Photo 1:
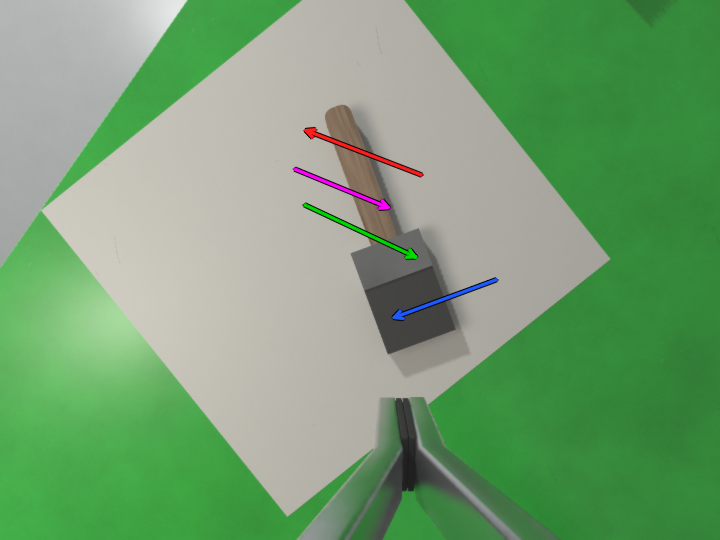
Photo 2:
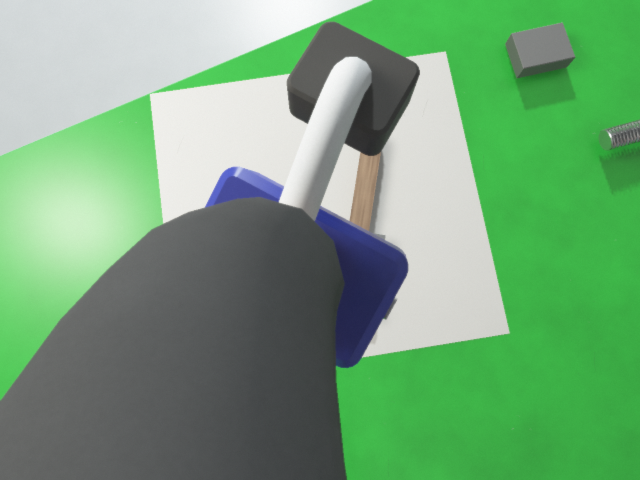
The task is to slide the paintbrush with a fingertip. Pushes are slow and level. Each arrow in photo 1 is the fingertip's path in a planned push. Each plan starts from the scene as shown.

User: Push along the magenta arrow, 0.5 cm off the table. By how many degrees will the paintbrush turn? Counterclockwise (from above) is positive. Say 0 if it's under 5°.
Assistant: -20

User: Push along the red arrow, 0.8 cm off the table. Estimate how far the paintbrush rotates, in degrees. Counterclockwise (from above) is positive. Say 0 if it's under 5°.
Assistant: 19
